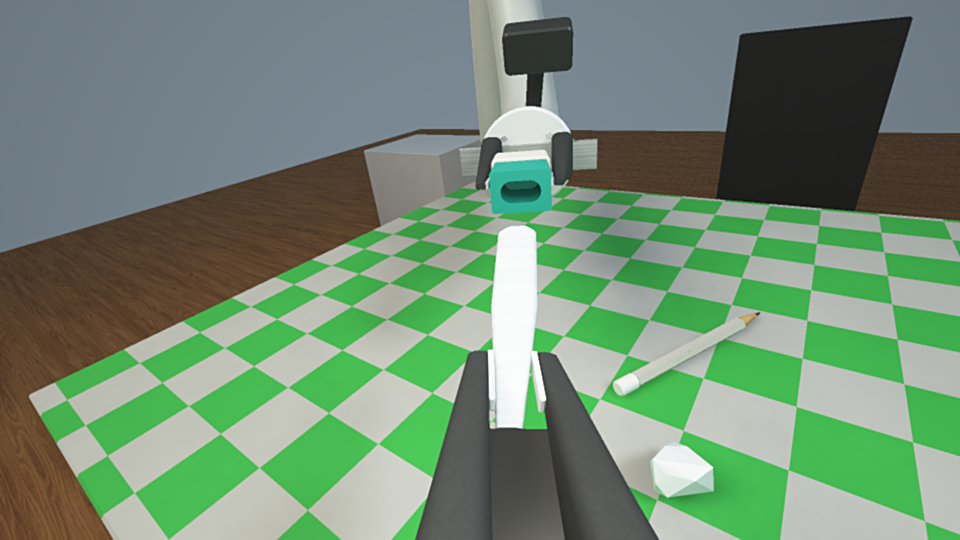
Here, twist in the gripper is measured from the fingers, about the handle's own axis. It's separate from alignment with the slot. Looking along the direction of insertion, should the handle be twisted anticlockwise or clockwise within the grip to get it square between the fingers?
clockwise
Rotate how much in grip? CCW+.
-9°
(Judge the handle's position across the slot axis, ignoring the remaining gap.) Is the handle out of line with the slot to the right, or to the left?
left
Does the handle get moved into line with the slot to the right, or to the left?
right
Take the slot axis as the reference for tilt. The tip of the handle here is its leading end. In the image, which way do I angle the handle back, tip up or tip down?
Tip down
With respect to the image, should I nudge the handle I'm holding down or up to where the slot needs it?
up
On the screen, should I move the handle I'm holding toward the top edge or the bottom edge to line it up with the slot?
top
